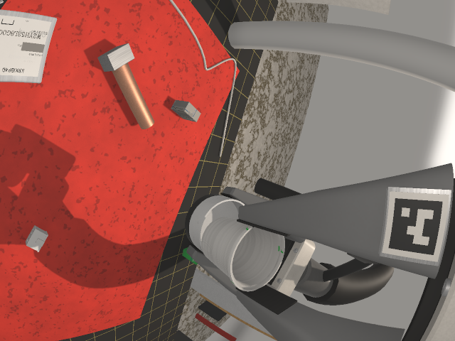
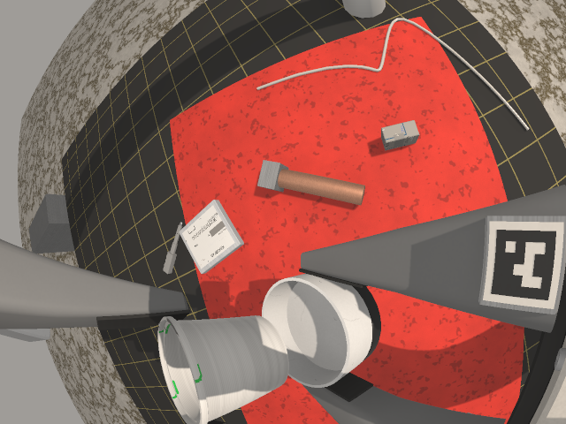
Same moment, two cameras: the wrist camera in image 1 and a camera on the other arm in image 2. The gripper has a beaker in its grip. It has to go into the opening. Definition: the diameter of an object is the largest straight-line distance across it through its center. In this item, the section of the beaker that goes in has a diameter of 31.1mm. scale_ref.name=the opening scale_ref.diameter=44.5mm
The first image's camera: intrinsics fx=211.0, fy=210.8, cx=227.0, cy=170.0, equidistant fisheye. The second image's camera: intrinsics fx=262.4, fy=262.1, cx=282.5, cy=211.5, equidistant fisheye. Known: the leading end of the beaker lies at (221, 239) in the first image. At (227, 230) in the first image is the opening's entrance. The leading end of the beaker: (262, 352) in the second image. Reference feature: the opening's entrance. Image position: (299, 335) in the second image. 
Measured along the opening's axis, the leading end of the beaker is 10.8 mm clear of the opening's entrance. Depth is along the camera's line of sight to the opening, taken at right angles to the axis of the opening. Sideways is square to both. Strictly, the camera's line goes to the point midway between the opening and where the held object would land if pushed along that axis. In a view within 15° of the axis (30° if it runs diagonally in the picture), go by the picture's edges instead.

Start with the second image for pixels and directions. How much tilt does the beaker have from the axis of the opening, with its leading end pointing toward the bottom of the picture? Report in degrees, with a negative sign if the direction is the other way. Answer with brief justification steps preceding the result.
Leading end at (262, 352)
30 mm back along its center line: (192, 371)
If it were straight, that would be at (193, 376)
The difference has a component of 5.5 px toward the top of the picture
At about 2.86 px/mm, that's 5.5 / 2.86 = 1.9 mm
Its tail end leans asin(1.9 / 30) = 4° that way, so its leading end points toward the bottom of the picture
So: 4
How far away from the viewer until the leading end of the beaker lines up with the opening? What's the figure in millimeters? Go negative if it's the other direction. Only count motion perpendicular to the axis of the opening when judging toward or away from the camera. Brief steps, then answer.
The second image: leading end at (262, 352), opening at (299, 335)
The first image: leading end at (221, 239), opening at (227, 230)
Let g be the gap along the axis, d the offset away from the second image's camera, and s the offset downward in the second image
s ≈ 0.6 mm
In the second image it looks 16.1 mm out along the axis: 0.76 g + 0.65 d = 16.1
In the first image it looks -0.3 mm out along the axis: 0.66 g - 0.63 d + 0.41 s = -0.3
Solving: g = 10.8 mm, d = 12.2 mm
So: -12.2
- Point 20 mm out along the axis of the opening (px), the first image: (245, 239)
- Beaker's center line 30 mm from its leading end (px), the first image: (253, 254)
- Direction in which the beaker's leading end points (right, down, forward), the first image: [-0.59, -0.02, 0.81]
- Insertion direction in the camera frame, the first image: [-0.58, -0.08, 0.81]
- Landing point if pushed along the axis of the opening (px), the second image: (282, 344)
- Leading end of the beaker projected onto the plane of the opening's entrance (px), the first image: (213, 234)
